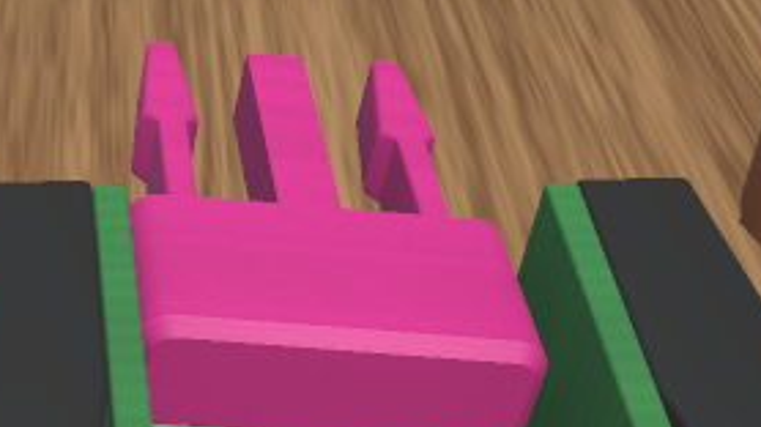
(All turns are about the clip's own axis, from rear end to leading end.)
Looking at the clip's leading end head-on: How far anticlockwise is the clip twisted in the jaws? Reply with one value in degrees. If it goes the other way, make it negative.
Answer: 5
